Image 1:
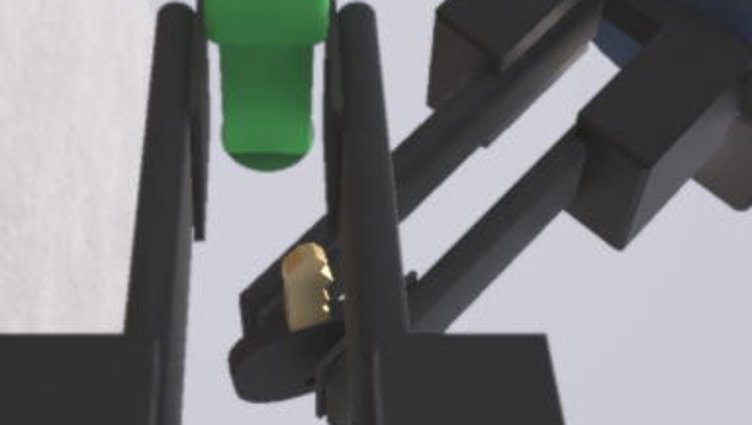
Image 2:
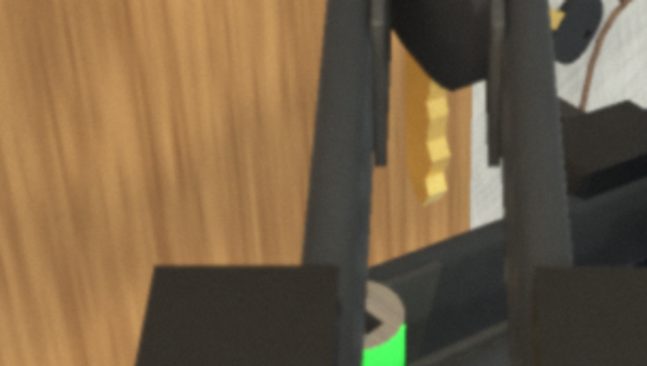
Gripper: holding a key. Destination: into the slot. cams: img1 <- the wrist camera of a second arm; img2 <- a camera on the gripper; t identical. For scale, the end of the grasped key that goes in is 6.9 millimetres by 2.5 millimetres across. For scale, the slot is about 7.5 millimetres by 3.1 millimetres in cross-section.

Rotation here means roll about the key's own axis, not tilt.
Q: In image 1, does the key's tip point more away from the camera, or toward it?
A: toward

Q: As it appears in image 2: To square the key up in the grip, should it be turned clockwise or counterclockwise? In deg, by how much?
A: clockwise, 29°
